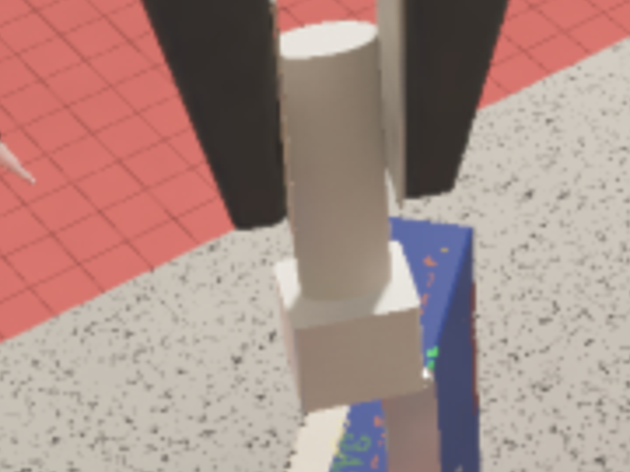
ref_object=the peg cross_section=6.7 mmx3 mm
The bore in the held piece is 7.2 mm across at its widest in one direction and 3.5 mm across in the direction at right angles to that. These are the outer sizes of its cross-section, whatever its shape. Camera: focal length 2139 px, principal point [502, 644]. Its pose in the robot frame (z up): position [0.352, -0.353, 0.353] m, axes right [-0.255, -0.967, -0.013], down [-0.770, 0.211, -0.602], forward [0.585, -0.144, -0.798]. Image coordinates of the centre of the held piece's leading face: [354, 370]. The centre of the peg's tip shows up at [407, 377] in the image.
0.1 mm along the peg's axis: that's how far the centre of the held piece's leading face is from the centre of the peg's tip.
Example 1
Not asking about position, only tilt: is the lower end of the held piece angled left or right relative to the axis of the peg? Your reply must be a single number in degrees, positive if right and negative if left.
0
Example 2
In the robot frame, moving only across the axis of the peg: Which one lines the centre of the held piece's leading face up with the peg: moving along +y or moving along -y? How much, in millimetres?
6 mm -y
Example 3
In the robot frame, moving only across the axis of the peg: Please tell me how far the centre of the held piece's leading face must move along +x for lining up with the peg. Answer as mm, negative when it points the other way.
-3
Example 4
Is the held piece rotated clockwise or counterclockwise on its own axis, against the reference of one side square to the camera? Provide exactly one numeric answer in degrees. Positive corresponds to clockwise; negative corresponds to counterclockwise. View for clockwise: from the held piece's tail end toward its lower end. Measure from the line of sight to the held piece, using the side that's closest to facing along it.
-8
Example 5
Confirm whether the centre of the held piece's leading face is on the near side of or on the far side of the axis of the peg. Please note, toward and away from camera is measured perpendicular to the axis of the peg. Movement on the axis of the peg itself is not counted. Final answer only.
Far side
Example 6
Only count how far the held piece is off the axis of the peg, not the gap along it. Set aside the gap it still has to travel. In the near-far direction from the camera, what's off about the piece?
It's too far from the camera.
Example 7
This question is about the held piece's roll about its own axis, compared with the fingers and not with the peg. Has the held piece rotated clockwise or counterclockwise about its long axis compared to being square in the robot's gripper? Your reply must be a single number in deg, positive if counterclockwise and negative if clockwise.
0
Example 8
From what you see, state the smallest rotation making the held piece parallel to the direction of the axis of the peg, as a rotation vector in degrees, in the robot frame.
[0, 0, 0]
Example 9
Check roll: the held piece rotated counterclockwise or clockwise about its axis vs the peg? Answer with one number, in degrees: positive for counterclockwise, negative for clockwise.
0
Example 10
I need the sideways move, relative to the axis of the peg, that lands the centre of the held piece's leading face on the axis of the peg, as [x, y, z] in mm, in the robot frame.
[-2.8, -6.3, 0.0]
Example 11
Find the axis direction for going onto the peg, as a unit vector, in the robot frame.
[0.00, 0.00, -1.00]
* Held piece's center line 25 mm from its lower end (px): [340, 221]
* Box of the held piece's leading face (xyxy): [284, 326, 426, 416]
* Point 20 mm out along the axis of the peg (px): [399, 260]
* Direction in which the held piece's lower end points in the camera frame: [0.01, 0.60, 0.80]
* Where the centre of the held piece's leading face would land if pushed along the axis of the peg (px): [354, 371]
